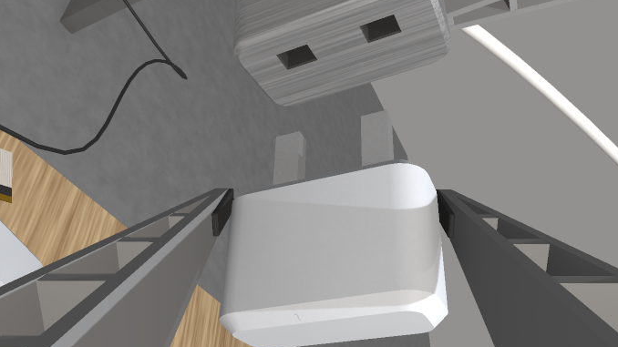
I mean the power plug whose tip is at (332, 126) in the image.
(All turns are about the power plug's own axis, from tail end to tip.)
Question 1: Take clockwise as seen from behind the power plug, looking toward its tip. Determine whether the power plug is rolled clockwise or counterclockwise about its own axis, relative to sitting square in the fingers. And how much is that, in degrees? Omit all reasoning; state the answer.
Counterclockwise, 22°

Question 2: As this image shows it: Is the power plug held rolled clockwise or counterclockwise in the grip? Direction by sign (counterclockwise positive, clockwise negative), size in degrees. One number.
22

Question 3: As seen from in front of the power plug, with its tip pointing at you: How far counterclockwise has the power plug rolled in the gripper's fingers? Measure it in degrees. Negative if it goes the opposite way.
-22

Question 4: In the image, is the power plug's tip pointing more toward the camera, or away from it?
Away

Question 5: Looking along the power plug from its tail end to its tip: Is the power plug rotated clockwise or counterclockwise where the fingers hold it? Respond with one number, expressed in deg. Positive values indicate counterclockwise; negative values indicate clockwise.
22
